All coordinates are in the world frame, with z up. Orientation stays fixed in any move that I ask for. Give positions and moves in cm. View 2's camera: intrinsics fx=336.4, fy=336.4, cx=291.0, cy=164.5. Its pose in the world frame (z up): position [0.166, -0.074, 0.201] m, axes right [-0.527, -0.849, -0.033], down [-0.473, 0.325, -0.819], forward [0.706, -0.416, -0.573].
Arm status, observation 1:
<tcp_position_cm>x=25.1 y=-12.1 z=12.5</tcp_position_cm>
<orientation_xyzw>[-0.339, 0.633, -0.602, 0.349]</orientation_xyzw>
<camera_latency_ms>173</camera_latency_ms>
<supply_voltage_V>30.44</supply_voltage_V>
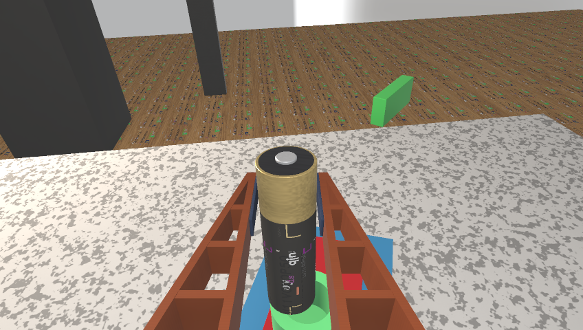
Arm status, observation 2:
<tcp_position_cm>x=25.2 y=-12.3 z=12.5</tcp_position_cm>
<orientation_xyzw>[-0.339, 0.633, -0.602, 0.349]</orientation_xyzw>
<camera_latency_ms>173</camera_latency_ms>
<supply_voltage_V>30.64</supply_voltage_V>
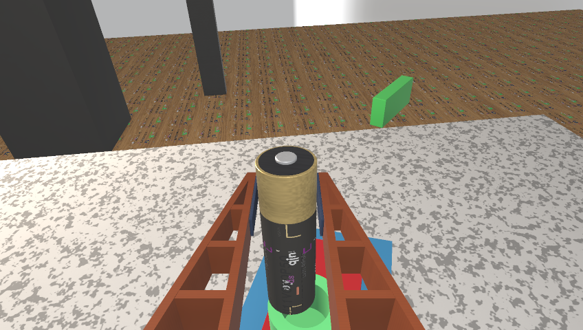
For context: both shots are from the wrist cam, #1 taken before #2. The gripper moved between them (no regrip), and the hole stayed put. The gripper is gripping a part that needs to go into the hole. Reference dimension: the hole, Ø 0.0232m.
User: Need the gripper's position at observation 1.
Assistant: x=25.1 y=-12.1 z=12.5
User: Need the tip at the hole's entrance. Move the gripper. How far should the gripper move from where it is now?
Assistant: x=-0.2 y=-0.6 z=-0.9
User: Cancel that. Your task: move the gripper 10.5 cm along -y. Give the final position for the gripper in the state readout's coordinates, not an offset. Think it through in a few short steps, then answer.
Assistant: Now at x=25.2 y=-12.3 z=12.5
Move by x=0.0 y=-10.5 z=0.0
x: 25.2 + 0.0 = 25.2
y: -12.3 - 10.5 = -22.8
z: 12.5 + 0.0 = 12.5
Answer: x=25.2 y=-22.8 z=12.5
